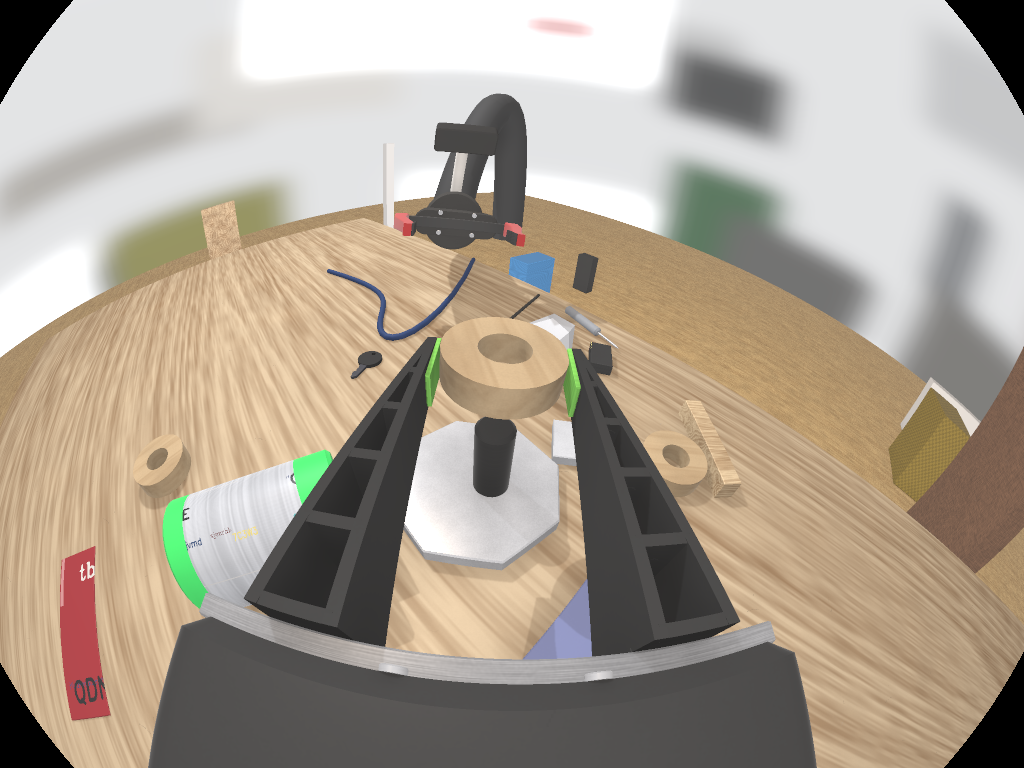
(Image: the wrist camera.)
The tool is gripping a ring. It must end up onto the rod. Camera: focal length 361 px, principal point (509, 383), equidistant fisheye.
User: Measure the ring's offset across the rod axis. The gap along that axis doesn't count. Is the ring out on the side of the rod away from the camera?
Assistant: No
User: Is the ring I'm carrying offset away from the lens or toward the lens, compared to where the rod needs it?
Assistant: It's offset toward the lens.
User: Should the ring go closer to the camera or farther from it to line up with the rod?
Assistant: Farther
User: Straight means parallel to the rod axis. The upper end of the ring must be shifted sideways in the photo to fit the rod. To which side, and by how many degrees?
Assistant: Left, 2.3°
